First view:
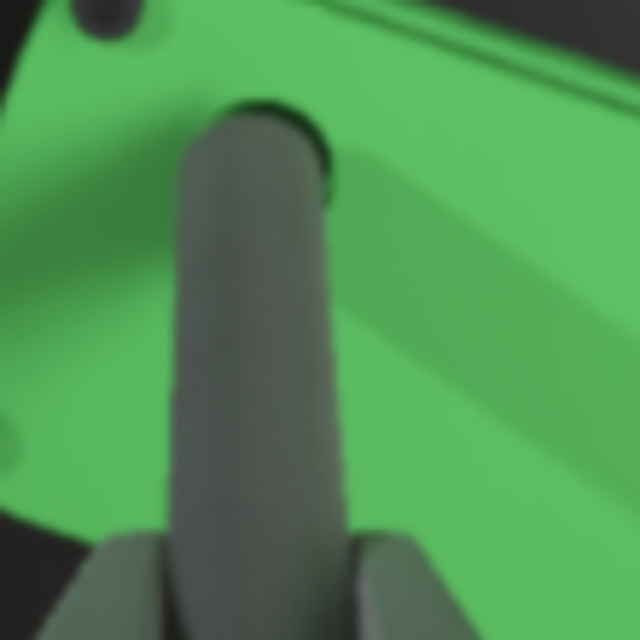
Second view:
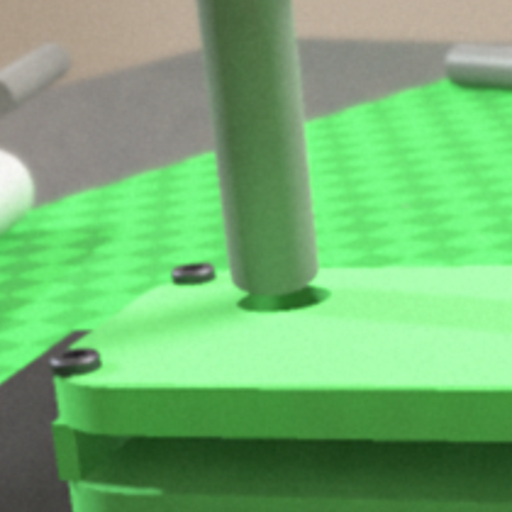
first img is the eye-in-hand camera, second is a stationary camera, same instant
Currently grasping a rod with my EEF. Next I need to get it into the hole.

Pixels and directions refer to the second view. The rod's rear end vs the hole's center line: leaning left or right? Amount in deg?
0 degrees
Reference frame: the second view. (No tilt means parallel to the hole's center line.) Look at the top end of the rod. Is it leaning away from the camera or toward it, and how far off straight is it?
Toward the camera, 15 degrees
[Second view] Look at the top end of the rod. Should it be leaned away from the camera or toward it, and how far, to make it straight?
Away from the camera, 15 degrees
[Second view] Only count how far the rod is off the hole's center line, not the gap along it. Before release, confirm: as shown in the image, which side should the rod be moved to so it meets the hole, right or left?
Right
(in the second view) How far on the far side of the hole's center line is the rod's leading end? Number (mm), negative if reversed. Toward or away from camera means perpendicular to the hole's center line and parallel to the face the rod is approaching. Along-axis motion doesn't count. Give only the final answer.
+0.5
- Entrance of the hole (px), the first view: (260, 173)
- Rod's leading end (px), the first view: (249, 180)
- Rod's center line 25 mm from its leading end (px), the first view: (253, 358)
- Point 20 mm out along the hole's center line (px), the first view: (261, 245)
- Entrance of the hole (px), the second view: (284, 298)
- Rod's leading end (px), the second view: (274, 272)
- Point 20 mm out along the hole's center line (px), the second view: (267, 155)
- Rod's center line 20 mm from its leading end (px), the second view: (259, 140)
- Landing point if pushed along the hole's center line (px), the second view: (277, 298)
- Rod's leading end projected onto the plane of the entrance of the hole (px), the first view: (249, 167)
